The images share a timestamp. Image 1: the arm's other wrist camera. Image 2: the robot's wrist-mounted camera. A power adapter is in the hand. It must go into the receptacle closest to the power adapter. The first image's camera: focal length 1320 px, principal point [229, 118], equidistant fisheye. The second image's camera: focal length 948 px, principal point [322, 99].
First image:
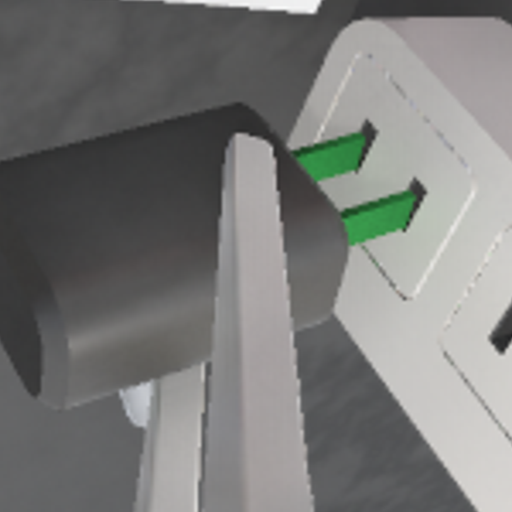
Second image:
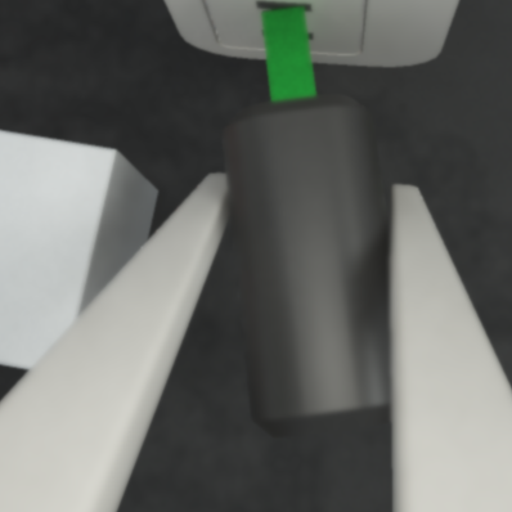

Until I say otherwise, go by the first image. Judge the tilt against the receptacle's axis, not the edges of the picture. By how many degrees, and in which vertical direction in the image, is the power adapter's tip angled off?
8° up

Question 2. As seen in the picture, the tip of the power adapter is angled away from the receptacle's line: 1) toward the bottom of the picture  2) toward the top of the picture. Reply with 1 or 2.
2

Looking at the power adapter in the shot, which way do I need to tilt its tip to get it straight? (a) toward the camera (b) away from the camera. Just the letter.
b

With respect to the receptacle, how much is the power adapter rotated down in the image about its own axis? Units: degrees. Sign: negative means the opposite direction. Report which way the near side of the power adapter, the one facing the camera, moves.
-1
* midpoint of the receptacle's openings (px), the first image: [385, 174]
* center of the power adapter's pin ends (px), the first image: [384, 178]
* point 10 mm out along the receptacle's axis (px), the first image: [330, 181]
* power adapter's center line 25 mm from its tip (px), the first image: [231, 224]
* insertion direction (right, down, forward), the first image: [0.82, -0.06, 0.57]
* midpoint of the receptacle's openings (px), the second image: [285, 21]
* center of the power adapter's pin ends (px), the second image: [285, 23]
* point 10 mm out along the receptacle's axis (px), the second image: [280, 83]
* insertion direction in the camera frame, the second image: [0.07, -0.96, 0.26]
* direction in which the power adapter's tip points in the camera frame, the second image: [-0.13, -0.95, 0.27]
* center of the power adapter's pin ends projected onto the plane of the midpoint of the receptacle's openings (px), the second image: [285, 19]
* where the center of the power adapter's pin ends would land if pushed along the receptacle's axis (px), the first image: [387, 178]
